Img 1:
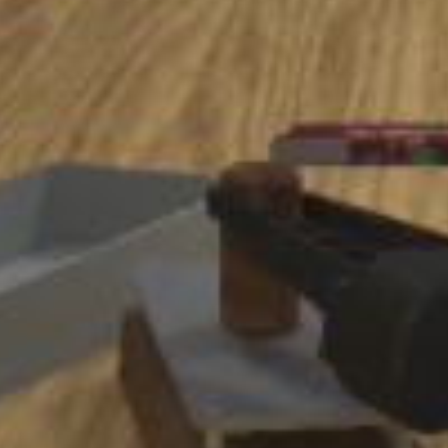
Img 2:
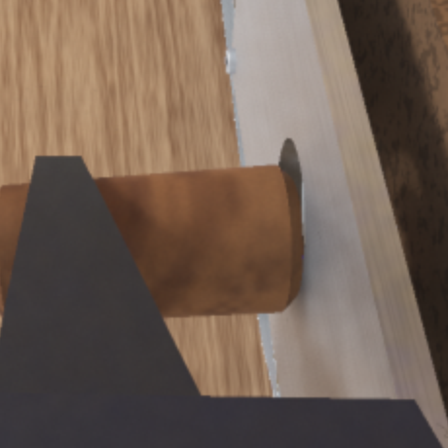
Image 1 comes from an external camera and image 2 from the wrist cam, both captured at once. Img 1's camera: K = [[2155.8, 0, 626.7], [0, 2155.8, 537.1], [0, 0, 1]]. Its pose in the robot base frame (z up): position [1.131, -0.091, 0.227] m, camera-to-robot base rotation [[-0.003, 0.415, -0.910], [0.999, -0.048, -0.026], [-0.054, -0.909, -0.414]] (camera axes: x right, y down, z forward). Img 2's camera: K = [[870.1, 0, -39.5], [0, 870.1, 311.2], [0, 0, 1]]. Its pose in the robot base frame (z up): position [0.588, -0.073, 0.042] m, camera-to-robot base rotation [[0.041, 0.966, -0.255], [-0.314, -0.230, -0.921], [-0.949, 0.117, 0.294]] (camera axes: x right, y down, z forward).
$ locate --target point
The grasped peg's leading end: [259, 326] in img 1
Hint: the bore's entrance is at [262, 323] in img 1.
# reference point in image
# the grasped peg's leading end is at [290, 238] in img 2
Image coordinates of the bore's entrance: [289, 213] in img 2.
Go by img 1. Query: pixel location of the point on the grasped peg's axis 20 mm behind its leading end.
[260, 258]
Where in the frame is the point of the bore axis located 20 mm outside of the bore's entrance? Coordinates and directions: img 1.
[262, 255]
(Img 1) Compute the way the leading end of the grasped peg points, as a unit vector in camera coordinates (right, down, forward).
[-0.08, 0.92, 0.38]
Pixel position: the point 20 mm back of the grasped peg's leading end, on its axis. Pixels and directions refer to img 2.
[157, 246]
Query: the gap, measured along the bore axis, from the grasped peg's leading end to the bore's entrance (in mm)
0.2
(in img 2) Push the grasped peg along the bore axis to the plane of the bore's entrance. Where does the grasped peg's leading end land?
[292, 238]
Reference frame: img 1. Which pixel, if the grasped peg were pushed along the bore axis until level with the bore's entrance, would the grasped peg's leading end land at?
[259, 327]
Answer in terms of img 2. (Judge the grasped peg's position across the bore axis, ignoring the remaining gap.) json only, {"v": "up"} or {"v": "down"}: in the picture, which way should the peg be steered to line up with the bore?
{"v": "up"}
